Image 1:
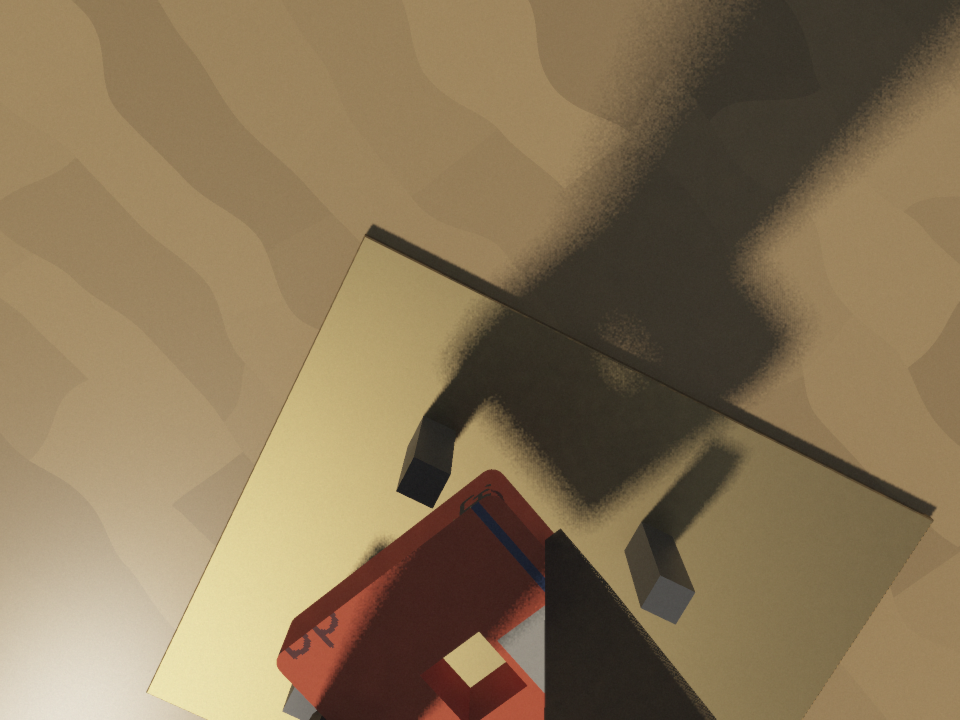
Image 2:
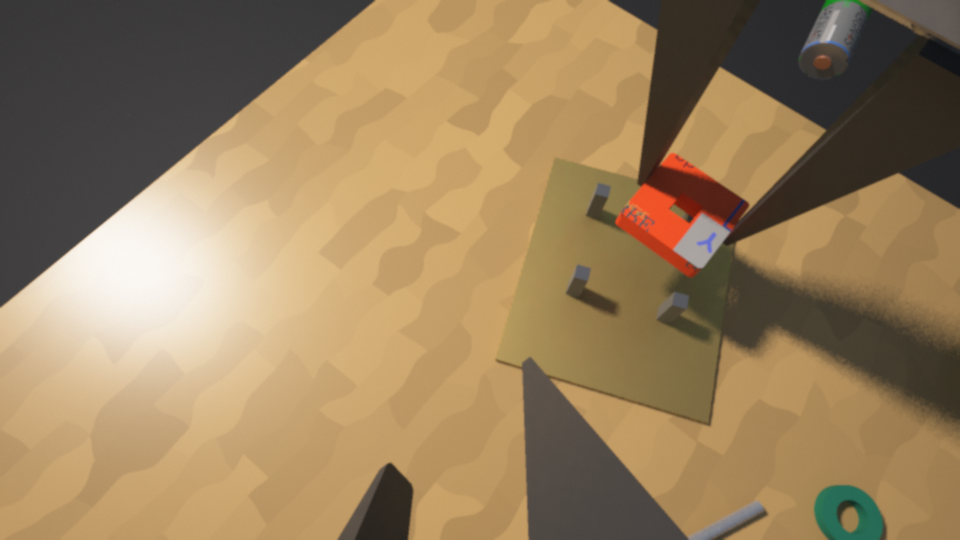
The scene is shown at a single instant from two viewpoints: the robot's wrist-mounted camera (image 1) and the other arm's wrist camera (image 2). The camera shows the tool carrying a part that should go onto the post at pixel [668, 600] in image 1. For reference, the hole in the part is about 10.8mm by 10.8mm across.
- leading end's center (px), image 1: [475, 642]
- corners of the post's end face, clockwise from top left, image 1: [660, 575], [695, 592], [675, 624], [640, 608]
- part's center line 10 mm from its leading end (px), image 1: [473, 678]
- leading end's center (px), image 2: [677, 219]
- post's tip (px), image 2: [680, 300]
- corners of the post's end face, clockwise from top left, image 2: [674, 291], [689, 295], [686, 309], [672, 305]
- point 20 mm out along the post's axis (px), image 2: [697, 285]
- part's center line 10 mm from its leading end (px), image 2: [685, 208]
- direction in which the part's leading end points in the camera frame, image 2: [-0.02, 0.37, 0.93]
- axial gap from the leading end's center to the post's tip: 18.1 mm
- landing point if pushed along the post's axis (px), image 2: [663, 236]
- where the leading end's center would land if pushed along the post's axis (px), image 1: [477, 588]

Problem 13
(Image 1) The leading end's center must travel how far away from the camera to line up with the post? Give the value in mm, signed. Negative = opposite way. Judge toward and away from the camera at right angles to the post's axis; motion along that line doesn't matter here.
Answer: 7.2

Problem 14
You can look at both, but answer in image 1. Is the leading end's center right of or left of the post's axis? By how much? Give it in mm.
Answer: left, 31.4 mm

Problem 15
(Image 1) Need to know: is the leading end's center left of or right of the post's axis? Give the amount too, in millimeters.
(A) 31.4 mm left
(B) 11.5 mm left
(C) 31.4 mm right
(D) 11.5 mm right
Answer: A

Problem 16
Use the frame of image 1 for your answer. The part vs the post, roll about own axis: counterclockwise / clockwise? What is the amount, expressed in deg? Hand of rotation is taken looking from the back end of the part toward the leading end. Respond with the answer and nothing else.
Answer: clockwise, 24°

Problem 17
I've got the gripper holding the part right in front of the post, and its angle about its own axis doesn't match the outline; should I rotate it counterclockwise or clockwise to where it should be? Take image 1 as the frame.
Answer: Rotate it 24° counterclockwise.

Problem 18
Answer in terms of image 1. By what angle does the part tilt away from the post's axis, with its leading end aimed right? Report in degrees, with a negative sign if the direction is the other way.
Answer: 0
